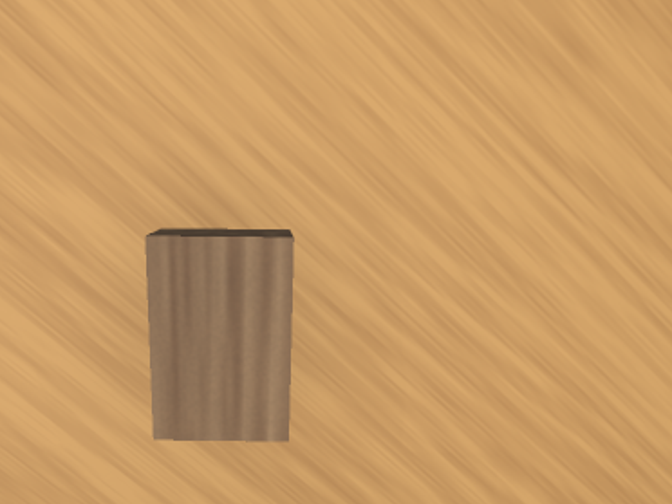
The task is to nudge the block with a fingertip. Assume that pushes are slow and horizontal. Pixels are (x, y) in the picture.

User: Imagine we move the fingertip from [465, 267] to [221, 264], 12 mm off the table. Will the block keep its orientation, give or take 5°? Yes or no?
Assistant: No
